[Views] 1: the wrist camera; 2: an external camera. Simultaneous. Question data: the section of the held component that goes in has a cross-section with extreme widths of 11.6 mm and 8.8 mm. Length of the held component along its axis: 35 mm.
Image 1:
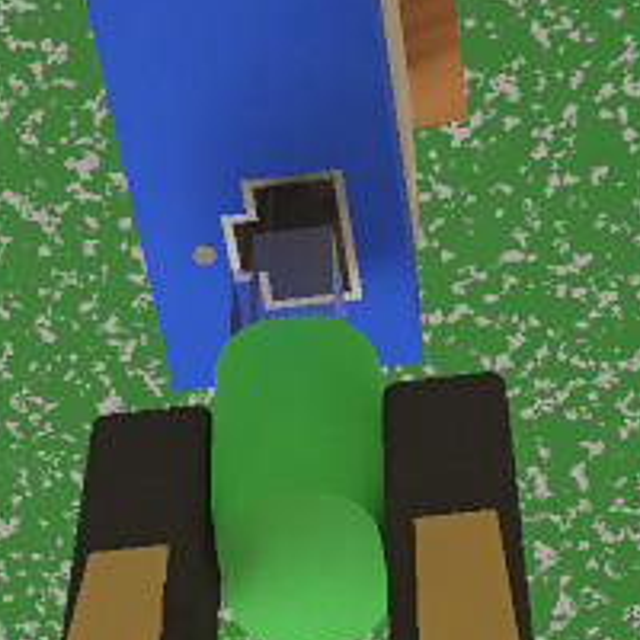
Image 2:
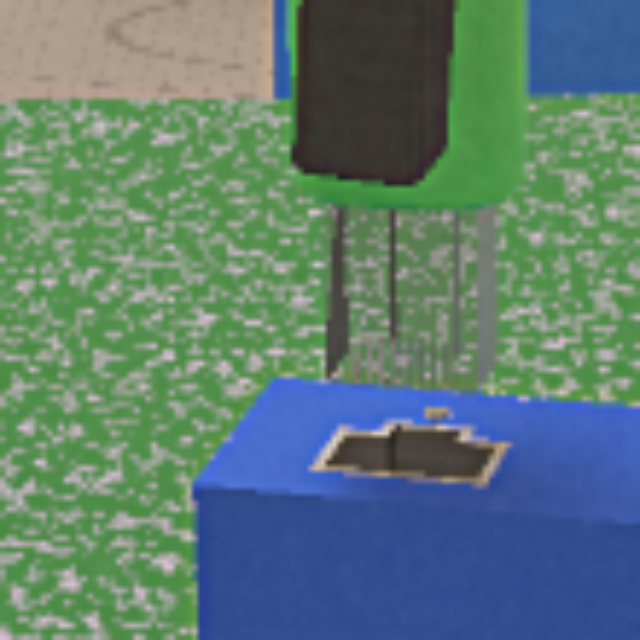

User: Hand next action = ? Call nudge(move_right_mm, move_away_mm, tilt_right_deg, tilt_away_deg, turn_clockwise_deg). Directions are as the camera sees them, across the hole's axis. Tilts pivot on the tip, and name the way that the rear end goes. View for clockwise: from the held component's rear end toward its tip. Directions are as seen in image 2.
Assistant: nudge(-0.1, 0.0, 0, 0, 0)
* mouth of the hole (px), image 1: (302, 240)
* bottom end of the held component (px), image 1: (302, 284)
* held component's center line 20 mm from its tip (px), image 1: (303, 437)
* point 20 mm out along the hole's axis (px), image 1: (303, 384)
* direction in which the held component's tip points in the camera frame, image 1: [-0.01, -0.62, 0.78]
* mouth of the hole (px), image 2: (410, 456)
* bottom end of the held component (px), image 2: (412, 375)
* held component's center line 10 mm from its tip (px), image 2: (410, 248)
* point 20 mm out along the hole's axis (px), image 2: (408, 205)
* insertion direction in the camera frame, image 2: [0.02, 0.90, 0.43]
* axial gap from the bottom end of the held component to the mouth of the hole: 6.6 mm
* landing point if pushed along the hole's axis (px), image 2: (412, 456)
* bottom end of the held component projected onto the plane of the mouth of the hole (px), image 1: (302, 239)
